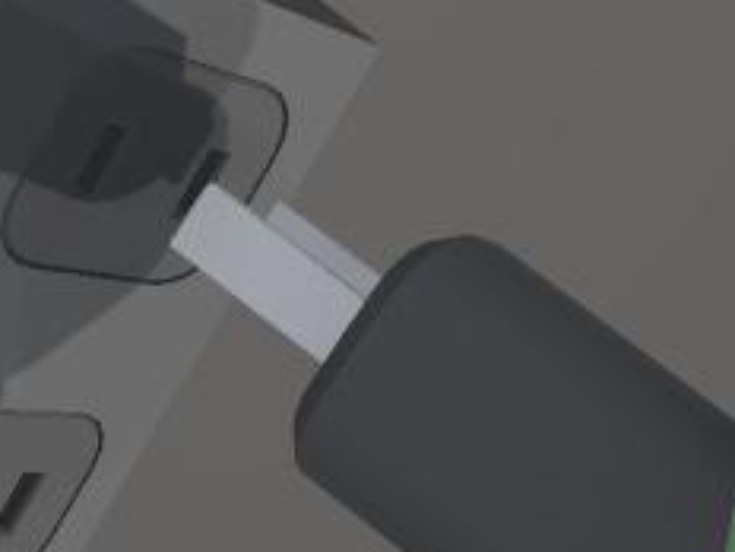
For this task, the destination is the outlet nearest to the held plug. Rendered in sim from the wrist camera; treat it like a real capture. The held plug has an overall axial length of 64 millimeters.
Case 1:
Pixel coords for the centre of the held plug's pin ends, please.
(226, 220)

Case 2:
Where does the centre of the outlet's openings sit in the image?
(153, 174)

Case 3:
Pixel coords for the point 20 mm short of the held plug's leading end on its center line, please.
(403, 355)

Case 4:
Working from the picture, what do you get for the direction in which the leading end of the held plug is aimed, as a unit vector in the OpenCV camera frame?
[-0.79, -0.60, 0.12]

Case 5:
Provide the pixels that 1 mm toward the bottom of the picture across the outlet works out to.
11.4

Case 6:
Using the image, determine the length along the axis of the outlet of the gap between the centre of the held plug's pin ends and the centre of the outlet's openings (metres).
0.009 m

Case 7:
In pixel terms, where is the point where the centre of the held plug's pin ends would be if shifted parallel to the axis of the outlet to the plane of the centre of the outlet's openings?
(163, 165)

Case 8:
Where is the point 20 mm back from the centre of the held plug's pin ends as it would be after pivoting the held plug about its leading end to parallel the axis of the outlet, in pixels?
(382, 354)

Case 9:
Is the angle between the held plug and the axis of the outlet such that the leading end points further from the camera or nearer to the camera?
Nearer

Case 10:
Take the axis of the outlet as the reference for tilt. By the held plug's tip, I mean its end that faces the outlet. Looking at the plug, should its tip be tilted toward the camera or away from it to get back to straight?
away

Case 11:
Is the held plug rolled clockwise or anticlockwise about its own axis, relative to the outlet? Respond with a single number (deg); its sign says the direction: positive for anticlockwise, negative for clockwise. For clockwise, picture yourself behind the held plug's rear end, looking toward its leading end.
-6

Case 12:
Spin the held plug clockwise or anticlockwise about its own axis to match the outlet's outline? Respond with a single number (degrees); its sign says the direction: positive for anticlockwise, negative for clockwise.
+6

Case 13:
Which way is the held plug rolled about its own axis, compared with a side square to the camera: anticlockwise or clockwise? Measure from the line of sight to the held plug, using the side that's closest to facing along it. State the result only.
Anticlockwise
